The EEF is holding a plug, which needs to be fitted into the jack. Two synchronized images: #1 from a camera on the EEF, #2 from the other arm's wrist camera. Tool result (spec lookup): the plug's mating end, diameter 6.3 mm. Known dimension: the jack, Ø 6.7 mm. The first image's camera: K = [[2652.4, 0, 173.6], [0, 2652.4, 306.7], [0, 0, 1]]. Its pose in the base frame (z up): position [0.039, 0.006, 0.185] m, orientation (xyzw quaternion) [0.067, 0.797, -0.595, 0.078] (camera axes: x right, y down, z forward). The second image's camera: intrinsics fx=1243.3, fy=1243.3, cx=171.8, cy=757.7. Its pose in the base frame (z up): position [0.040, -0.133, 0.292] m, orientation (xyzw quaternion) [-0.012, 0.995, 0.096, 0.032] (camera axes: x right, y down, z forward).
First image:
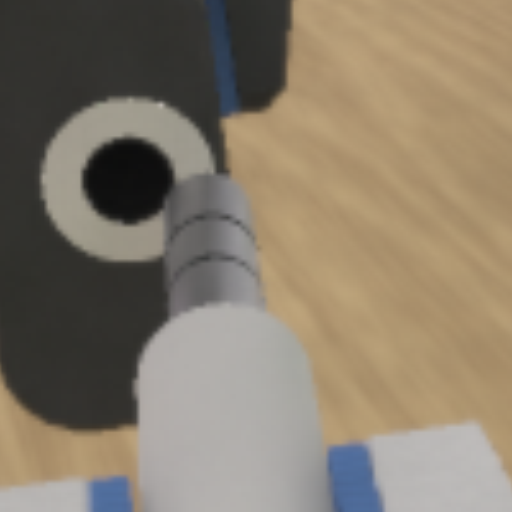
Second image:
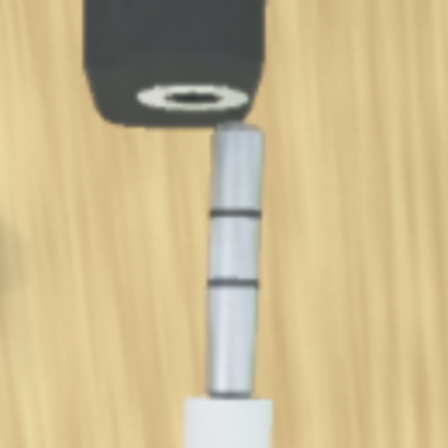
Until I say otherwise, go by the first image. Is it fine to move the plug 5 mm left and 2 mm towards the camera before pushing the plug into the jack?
Yes. It's already straight, so go ahead.
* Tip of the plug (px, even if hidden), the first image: (206,210)
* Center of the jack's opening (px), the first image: (128,180)
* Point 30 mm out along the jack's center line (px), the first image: (138,347)
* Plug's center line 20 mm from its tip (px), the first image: (217,319)
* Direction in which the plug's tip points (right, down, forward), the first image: [-0.02, -0.38, 0.92]
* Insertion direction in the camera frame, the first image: [-0.04, -0.38, 0.92]
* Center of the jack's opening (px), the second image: (193,98)
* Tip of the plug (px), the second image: (238,126)
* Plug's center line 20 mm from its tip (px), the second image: (231,311)
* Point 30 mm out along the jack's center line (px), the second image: (189,377)
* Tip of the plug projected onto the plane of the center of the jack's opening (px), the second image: (239,102)
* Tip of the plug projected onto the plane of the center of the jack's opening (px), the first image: (205,198)
